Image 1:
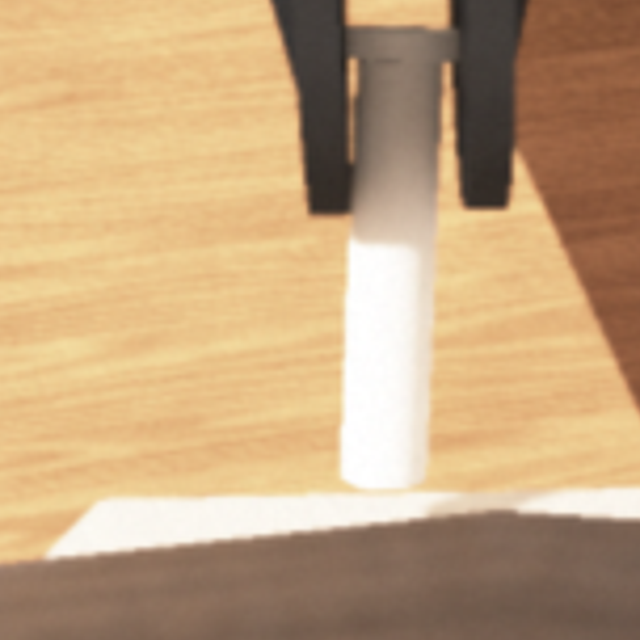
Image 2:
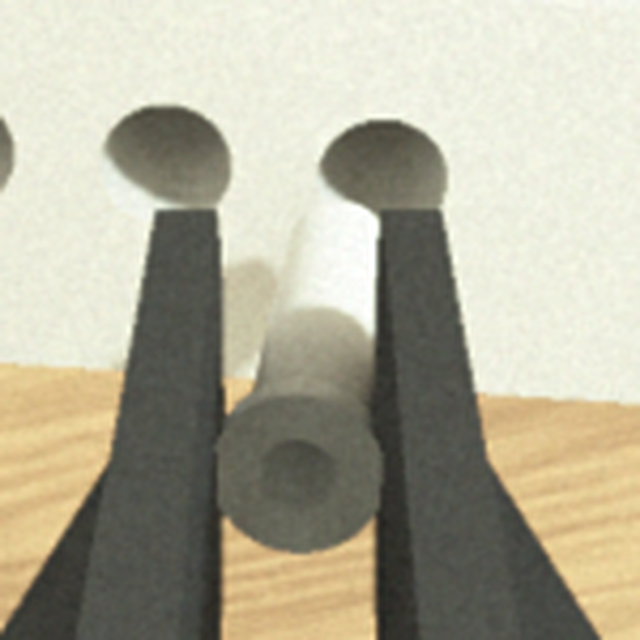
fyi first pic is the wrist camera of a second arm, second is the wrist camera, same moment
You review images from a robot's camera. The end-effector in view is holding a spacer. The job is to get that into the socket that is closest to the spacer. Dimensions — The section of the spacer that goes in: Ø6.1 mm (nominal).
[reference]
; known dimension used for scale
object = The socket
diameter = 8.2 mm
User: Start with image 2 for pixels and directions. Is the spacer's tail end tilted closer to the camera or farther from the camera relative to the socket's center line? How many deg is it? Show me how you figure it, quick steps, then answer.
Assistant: Tip at (338, 249)
30 mm back along its center line: (301, 454)
If it were straight, that would be at (348, 519)
The difference has a component of 64.1 px closer to the camera
At about 17.54 px/mm, that's 64.1 / 17.54 = 3.7 mm
Its tail end leans asin(3.7 / 30) = 7° that way, so its tip points farther from the camera
Answer: Closer, 7°
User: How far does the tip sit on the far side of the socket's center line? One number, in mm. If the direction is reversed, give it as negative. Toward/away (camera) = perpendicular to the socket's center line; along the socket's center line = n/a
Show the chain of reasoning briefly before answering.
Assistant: Image 2: tip at (338, 249), socket at (382, 180)
Image 1: tip at (384, 474), socket at (348, 546)
Let g be the gap along the axis, d the offset away from image 2's camera, and s the offset to the right in image 2
s ≈ -2.9 mm
In image 2 it looks 4.0 mm out along the axis: 0.41 g + 0.91 d + 0.02 s = 4.0
In image 1 it looks 5.1 mm out along the axis: 0.96 g + 0.29 d - 0.01 s = 5.1
Solving: g = 4.6 mm, d = 2.4 mm
Answer: 2.4
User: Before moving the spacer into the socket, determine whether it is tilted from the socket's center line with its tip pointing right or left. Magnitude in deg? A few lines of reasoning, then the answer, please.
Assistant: Tip at (338, 249)
30 mm back along its center line: (301, 454)
If it were straight, that would be at (348, 519)
The difference has a component of 42.0 px left
At about 20.67 px/mm, that's 42.0 / 20.67 = 2.0 mm
Its tail end leans asin(2.0 / 30) = 4° that way, so its tip points right
Answer: Right, 4°
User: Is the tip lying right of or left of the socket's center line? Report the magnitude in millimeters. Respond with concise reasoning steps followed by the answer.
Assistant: Tip at (338, 249), socket at (382, 180)
Gap along the axis ≈ 4.6 mm
Pushed straight in, it lands at (337, 217)
Its miss has a component of 47.3 px left
Scale that way ≈ 16.11 px/mm
Offset = 47.3 / 16.11 = 2.9 mm
Answer: Left, 2.9 mm
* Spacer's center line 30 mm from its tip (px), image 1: (400, 63)
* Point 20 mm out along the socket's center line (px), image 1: (336, 271)
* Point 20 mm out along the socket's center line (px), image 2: (394, 332)
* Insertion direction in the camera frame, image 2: [0.00, -0.49, 0.87]
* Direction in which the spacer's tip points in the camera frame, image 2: [0.08, -0.38, 0.92]
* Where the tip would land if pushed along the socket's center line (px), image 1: (386, 535)
